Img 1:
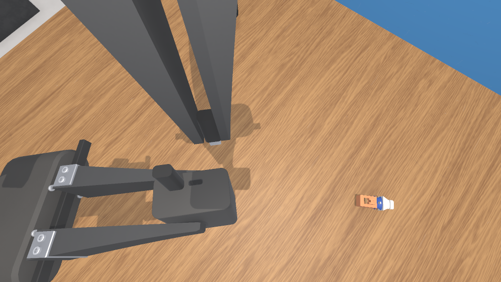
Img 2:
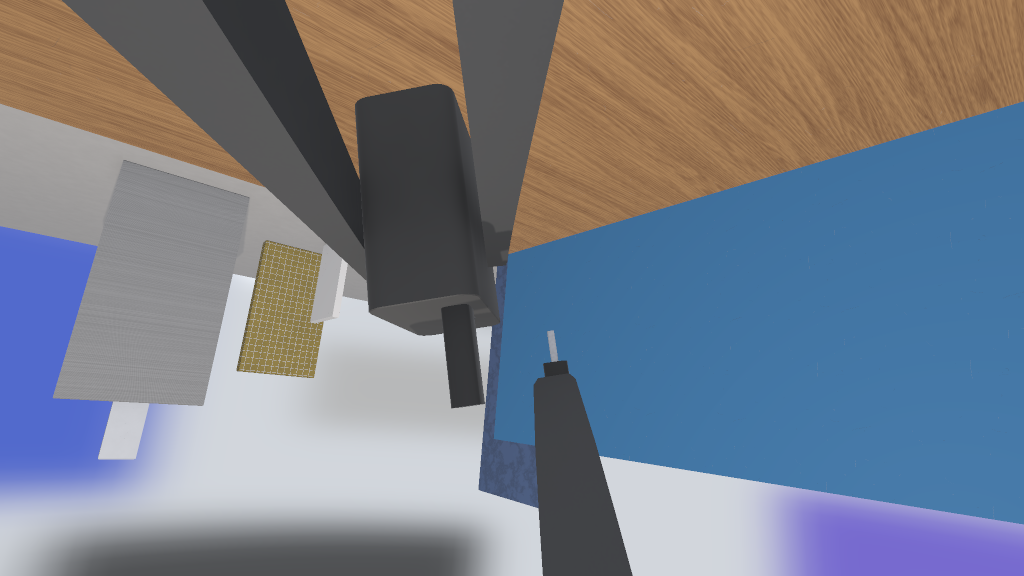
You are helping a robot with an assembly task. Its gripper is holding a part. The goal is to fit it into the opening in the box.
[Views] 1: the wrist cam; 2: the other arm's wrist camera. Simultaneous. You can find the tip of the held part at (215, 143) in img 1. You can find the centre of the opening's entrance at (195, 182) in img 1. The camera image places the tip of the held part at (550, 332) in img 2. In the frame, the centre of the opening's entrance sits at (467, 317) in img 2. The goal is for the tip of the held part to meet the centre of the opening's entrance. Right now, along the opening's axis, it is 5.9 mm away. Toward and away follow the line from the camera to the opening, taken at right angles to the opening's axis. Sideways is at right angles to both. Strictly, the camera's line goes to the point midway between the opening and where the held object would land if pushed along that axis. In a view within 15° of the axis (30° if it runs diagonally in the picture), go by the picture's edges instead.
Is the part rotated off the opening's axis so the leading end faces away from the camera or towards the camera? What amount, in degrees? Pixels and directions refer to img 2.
0°
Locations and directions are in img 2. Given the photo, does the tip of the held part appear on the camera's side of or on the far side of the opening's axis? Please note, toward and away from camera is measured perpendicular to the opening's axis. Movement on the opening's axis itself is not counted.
Far side
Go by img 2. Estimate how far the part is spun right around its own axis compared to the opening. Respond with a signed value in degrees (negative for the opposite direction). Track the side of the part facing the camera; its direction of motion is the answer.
0
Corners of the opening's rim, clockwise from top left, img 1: (188, 180), (202, 178), (202, 183), (188, 185)
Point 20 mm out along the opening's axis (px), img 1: (187, 171)
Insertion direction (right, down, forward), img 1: [0.02, 0.47, 0.88]
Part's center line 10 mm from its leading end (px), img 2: (555, 364)
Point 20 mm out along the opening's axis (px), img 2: (475, 387)
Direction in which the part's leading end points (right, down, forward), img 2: [-0.13, -0.96, 0.24]
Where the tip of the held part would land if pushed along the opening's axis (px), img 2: (547, 314)
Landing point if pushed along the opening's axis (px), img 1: (217, 147)
